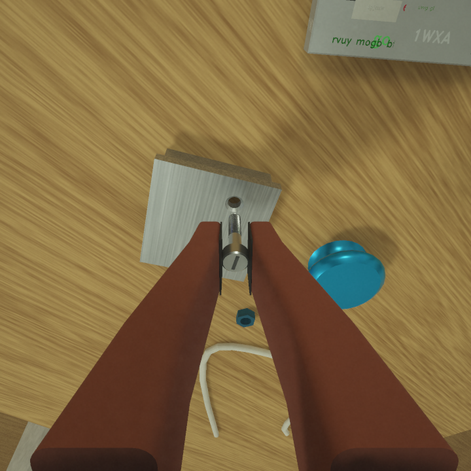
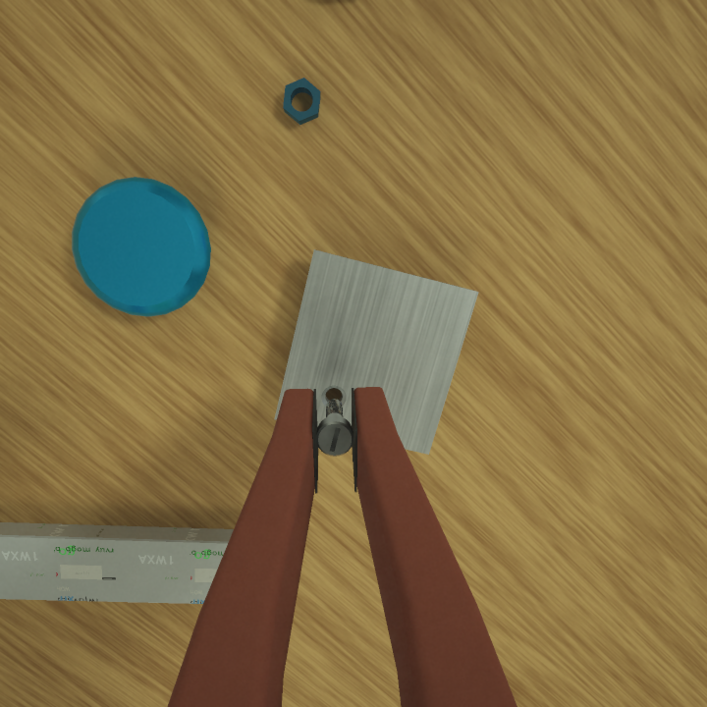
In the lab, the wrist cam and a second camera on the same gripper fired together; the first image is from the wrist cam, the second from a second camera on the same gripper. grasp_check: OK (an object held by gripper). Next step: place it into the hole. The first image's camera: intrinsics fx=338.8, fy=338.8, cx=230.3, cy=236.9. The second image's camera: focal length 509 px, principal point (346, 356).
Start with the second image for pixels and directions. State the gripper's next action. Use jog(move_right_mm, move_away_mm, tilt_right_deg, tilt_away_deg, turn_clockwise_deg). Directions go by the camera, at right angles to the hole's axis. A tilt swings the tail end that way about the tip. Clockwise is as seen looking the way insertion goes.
jog(0.0, 0.3, 0, 0, 0)
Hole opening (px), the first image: (234, 204)
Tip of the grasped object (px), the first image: (234, 217)
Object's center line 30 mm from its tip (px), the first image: (235, 259)
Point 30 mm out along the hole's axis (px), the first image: (235, 240)
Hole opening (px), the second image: (333, 397)
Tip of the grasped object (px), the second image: (334, 406)
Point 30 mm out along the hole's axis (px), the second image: (334, 424)
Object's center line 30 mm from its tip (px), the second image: (334, 436)
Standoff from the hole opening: 11.9 mm
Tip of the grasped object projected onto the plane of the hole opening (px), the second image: (333, 396)
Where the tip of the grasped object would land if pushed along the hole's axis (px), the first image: (234, 204)
